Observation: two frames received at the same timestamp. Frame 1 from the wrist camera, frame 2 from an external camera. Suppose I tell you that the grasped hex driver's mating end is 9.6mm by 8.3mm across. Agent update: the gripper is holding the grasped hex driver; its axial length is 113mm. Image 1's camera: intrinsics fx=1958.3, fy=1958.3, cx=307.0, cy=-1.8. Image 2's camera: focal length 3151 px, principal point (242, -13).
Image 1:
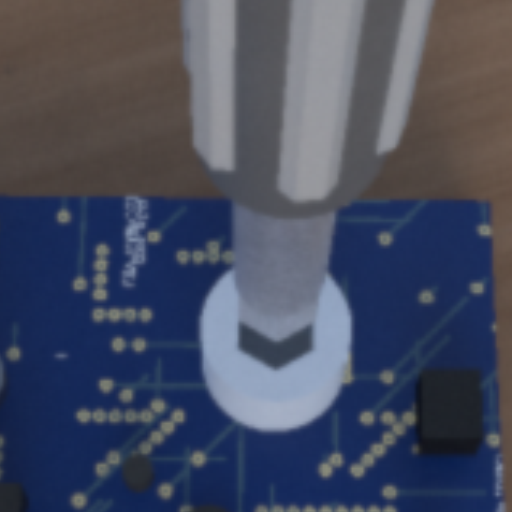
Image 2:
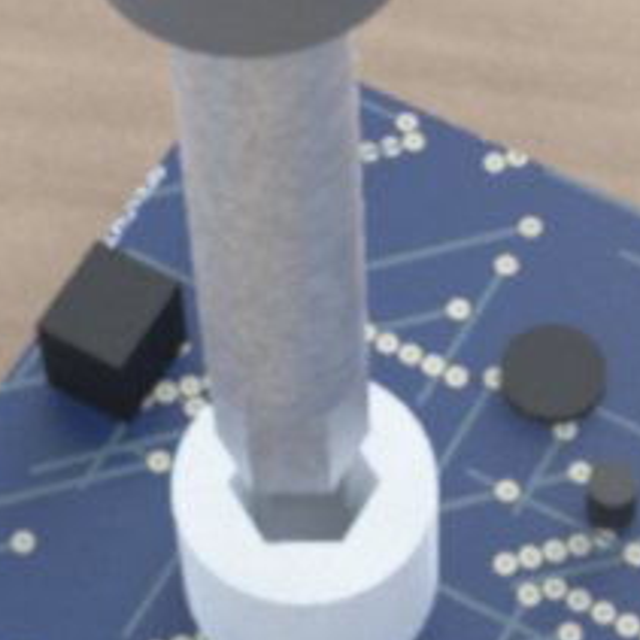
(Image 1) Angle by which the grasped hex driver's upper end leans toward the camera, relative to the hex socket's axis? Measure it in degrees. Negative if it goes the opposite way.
1

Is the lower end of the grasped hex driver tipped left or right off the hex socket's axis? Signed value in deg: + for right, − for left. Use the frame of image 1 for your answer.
-1

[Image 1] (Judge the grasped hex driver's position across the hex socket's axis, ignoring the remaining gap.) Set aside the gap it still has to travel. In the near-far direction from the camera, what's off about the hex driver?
It's too far from the camera.
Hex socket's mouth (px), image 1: (276, 327)
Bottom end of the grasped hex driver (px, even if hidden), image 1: (277, 300)
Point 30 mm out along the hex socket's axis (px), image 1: (281, 237)
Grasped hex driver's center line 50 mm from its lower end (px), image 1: (291, 128)
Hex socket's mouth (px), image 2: (303, 482)
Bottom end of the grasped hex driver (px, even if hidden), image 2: (293, 436)
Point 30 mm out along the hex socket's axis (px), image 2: (283, 229)
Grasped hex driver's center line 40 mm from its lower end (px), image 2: (262, 50)
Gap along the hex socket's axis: 7 mm
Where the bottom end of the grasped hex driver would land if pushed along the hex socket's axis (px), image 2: (297, 492)
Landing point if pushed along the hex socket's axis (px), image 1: (275, 320)

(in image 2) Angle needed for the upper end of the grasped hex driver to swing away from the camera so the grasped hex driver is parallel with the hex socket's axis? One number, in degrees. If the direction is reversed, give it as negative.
-1
